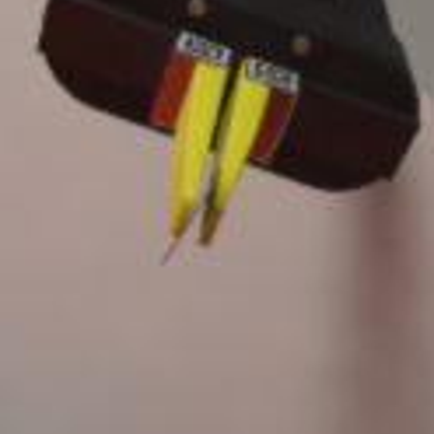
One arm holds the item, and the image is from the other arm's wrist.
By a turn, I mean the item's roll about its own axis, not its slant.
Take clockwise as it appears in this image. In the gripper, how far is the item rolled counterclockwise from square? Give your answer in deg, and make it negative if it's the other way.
-13.2
